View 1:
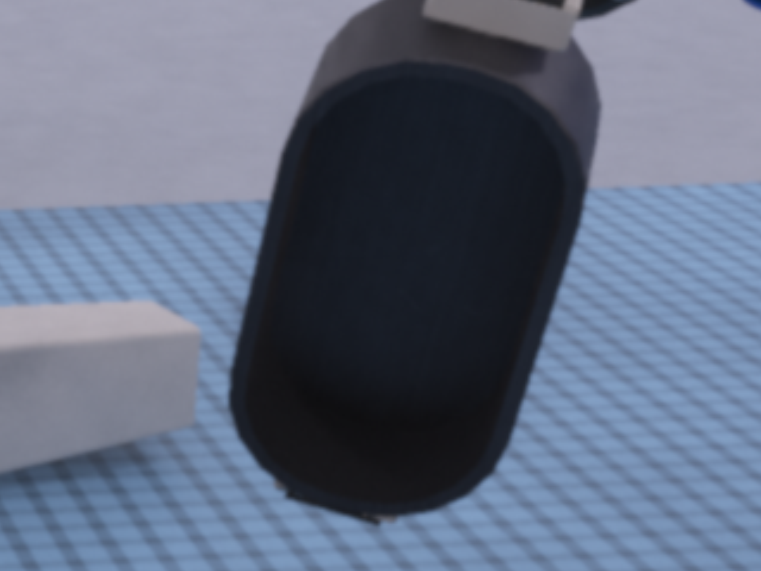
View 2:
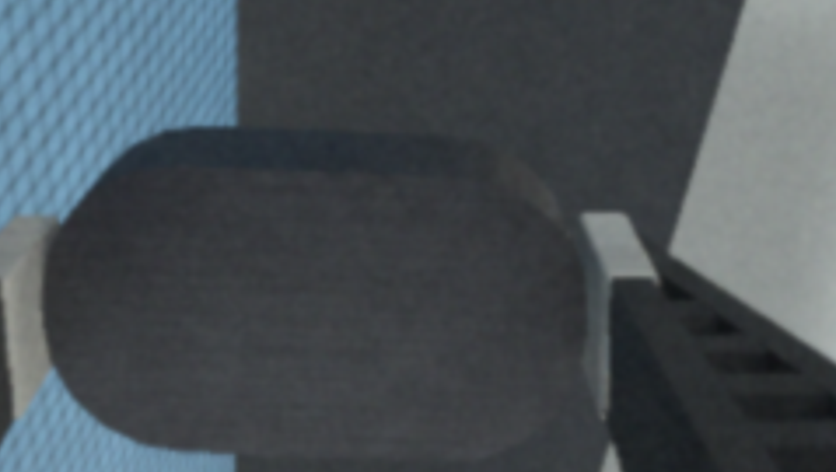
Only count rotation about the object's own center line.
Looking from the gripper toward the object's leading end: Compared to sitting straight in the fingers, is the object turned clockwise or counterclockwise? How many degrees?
Clockwise, 2.6°
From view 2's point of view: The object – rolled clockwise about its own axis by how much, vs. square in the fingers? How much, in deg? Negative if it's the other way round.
2.6
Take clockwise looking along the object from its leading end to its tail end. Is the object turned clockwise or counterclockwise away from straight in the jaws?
Counterclockwise
